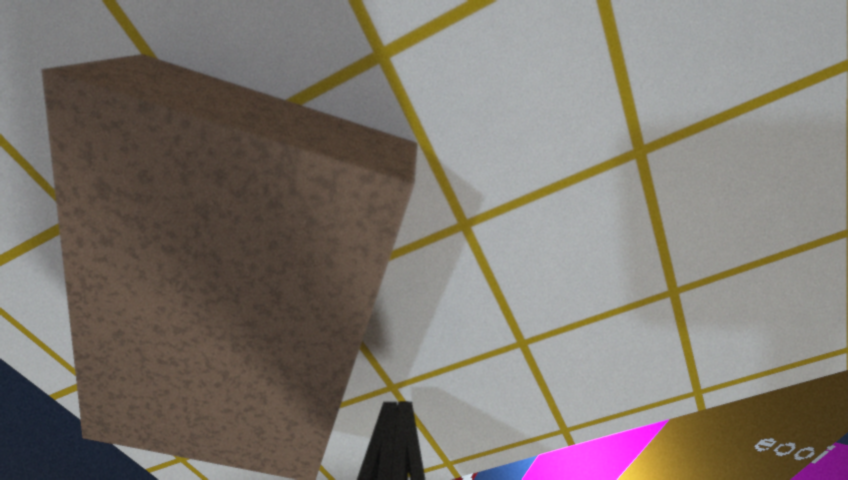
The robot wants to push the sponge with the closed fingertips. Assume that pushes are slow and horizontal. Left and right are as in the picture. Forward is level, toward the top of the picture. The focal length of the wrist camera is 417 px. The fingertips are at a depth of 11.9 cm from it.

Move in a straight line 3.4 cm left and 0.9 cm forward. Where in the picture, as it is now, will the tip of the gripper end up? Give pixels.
(273, 393)

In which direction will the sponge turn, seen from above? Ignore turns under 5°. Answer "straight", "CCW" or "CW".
CW
